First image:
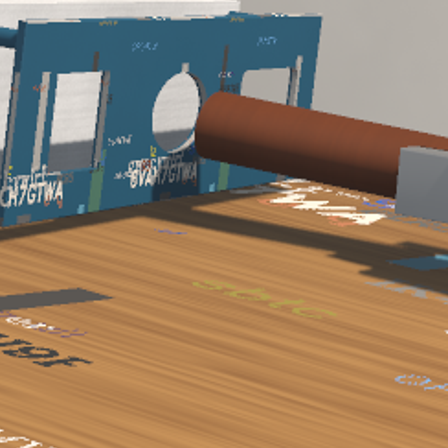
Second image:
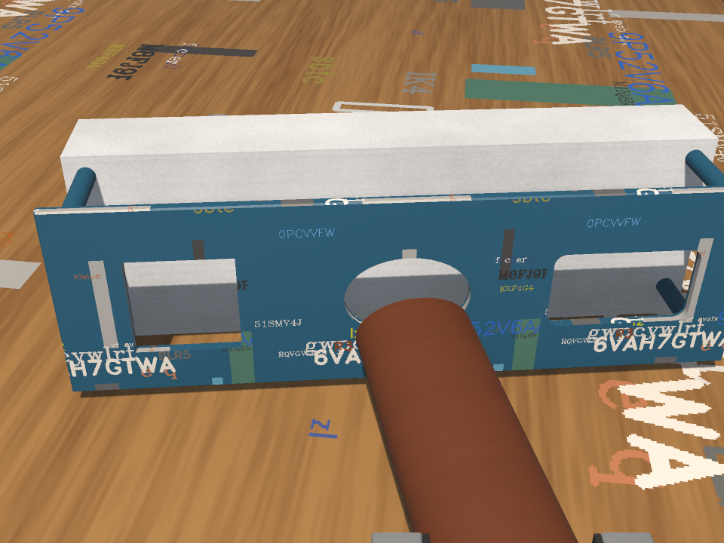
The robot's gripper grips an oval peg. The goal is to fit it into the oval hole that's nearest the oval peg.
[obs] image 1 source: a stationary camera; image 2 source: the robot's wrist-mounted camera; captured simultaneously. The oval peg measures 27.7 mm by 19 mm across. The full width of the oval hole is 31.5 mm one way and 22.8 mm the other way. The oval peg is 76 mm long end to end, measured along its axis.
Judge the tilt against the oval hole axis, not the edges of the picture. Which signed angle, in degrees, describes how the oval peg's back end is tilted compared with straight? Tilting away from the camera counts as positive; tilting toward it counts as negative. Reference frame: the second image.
+3°

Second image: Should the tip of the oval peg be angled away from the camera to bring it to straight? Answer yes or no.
yes

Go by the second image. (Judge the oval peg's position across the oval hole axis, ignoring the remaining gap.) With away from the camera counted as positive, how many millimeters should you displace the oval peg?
-1.7 mm

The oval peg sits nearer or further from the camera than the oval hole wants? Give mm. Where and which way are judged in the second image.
Further, 1.7 mm.

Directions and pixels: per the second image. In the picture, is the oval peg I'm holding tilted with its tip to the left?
Yes
